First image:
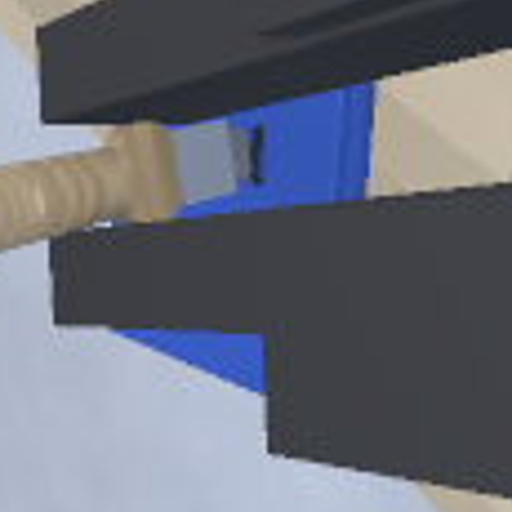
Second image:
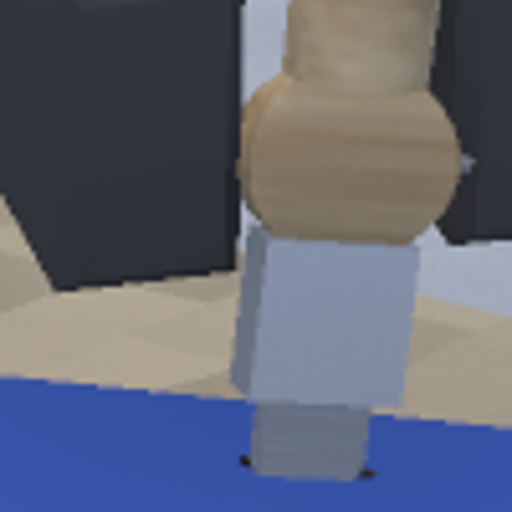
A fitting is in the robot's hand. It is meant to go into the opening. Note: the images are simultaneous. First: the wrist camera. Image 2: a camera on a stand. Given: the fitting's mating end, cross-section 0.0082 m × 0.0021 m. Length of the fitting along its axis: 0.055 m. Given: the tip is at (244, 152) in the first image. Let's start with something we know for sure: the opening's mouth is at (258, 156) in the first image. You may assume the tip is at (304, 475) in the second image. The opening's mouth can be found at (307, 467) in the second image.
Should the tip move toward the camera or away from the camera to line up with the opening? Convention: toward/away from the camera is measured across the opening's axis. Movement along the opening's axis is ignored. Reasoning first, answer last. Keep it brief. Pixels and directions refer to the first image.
The first image: tip at (244, 152), opening at (258, 156)
The second image: tip at (304, 475), opening at (307, 467)
Let g be the gap along the axis, d the offset away from the first image's camera, and s the offset downward in the first image
s ≈ -1.0 mm
In the first image it looks 2.1 mm out along the axis: 0.69 g + 0.72 d = 2.1
In the second image it looks -0.5 mm out along the axis: 0.96 g - 0.27 d + 0.1 s = -0.5
Solving: g = 0.3 mm, d = 2.6 mm
=> toward
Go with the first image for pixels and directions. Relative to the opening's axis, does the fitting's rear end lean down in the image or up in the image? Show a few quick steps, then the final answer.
Tip at (244, 152)
30 mm back along its center line: (104, 184)
If it were straight, that would be at (96, 179)
The difference has a component of 6.2 px down in the image
At about 7.17 px/mm, that's 6.2 / 7.17 = 0.9 mm
Its rear end leans asin(0.9 / 30) = 2° that way, so its tip points up in the image
=> down
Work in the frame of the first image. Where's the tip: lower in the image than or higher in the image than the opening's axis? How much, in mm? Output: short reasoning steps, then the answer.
Tip at (244, 152), opening at (258, 156)
Gap along the axis ≈ 0.3 mm
Pushed straight in, it lands at (245, 151)
Its miss has a component of 6.8 px up in the image
Scale that way ≈ 6.48 px/mm
Offset = 6.8 / 6.48 = 1.0 mm
=> 1.0 mm higher
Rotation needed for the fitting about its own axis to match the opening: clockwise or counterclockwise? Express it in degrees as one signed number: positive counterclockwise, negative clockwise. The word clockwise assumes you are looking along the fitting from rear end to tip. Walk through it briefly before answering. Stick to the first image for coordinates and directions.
Across its tip, its midline runs from (240, 129) to (247, 174)
Matched to the opening, that would run from (245, 129) to (243, 174)
So it's rolled about 16° counterclockwise
=> -16
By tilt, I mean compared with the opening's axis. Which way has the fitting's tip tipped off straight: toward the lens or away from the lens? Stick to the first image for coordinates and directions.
Away from the lens, by 3°.
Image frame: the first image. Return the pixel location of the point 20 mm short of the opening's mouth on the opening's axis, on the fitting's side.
(163, 174)
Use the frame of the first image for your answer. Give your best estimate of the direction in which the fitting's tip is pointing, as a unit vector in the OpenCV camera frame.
[0.70, -0.26, 0.66]
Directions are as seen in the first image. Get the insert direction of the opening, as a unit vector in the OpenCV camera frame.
[0.74, -0.23, 0.63]
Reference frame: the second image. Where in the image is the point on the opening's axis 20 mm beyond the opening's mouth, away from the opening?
(338, 188)
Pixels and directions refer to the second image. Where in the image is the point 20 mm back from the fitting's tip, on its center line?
(340, 191)
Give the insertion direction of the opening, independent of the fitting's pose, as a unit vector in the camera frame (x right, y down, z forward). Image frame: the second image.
[-0.11, 0.97, 0.22]
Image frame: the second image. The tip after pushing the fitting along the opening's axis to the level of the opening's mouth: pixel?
(304, 478)
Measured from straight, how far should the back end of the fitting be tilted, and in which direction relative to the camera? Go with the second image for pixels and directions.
3°, toward the camera
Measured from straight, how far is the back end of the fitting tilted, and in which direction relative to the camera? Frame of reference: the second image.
3°, away from the camera
